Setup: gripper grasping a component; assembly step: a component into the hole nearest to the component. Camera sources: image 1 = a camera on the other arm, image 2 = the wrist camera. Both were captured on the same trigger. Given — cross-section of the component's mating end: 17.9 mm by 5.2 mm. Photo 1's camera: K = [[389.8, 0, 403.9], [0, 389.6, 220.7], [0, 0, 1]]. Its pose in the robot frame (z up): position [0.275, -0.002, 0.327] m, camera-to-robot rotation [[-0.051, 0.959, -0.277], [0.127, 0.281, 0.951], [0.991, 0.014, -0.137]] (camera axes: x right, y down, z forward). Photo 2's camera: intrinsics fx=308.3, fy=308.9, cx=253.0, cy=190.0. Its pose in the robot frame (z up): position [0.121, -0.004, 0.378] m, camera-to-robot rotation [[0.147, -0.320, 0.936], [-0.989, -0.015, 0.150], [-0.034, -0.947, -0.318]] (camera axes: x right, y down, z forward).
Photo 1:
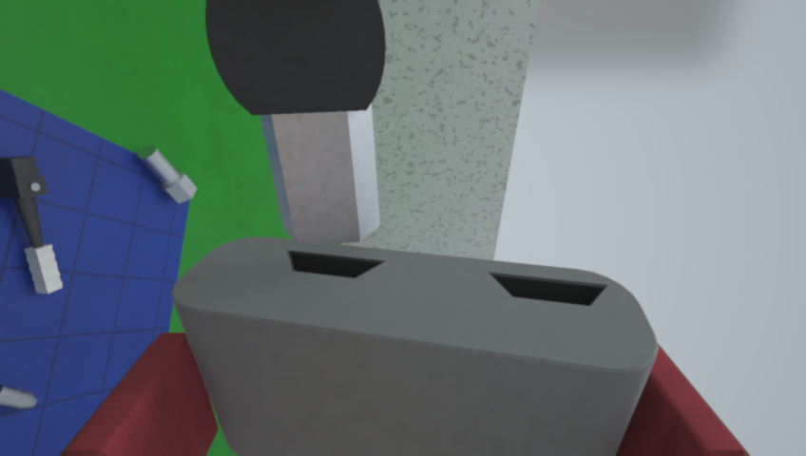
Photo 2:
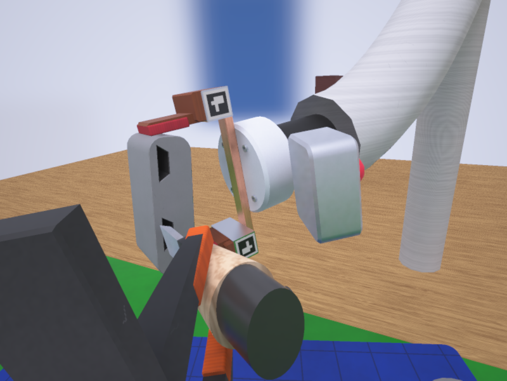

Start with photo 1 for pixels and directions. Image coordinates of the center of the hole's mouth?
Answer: (329, 264)
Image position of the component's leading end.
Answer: (330, 236)
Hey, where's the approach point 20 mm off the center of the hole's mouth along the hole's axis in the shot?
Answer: (316, 160)
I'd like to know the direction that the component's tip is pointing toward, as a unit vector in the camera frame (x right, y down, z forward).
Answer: [0.03, 0.88, 0.47]
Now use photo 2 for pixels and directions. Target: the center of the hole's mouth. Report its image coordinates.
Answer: (168, 233)
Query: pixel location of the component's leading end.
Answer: (168, 237)
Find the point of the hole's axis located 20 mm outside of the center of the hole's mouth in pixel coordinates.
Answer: (183, 246)
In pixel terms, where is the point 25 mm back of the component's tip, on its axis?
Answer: (189, 255)
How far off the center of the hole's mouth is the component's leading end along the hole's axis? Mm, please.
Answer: 5.0 mm
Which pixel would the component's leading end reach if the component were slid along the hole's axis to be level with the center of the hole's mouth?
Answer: (165, 234)
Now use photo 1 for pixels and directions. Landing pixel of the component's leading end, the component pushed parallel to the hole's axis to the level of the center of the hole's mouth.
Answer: (333, 259)
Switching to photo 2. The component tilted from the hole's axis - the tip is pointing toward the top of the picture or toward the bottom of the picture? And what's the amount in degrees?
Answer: up, 1 degree
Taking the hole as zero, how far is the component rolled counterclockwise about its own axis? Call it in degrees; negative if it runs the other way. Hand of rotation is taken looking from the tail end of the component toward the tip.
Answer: 14
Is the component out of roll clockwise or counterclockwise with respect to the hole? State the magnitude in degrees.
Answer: counterclockwise, 14 degrees
